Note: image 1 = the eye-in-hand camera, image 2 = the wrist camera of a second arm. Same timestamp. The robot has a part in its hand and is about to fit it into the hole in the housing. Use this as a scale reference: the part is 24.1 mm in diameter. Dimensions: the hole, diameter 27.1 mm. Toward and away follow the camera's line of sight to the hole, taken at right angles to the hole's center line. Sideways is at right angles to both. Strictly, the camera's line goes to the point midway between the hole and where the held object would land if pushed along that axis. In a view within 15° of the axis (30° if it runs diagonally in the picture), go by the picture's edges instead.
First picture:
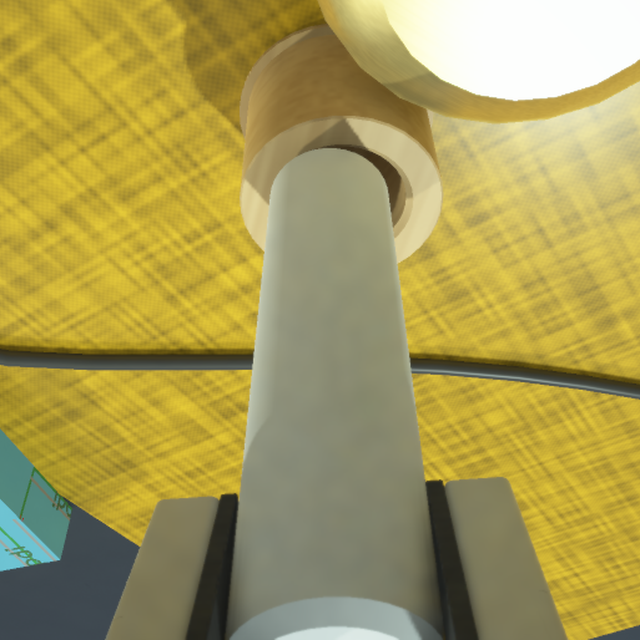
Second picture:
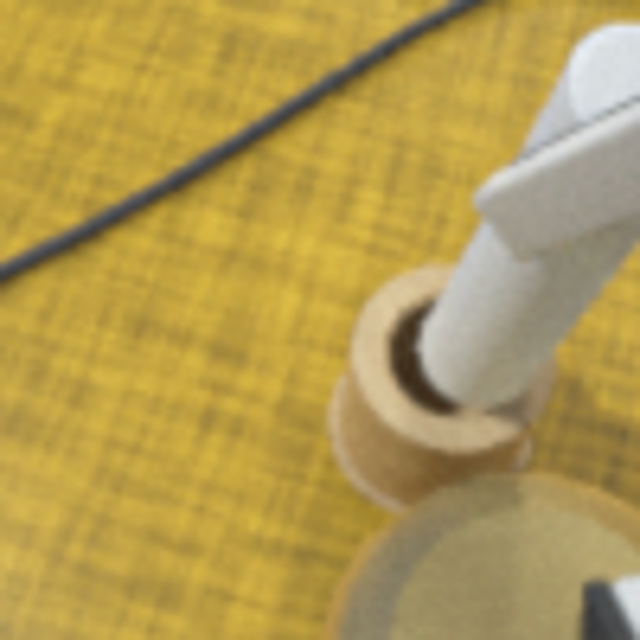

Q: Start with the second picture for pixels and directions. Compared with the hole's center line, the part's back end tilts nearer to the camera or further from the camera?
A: nearer
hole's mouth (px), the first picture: (341, 204)
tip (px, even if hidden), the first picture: (329, 196)
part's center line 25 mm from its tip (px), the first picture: (330, 265)
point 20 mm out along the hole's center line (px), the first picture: (345, 268)
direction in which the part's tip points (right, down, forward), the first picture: [-0.01, -0.57, 0.82]
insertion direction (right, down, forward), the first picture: [-0.03, -0.66, 0.75]
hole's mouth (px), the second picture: (455, 354)
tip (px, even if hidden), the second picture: (475, 354)
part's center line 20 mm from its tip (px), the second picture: (502, 315)
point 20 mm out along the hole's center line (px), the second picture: (470, 308)
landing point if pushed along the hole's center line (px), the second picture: (474, 357)
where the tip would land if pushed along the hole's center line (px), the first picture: (329, 192)
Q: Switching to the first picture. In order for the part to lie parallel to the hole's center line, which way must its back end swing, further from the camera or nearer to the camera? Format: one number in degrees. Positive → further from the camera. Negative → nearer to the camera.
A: 6.7
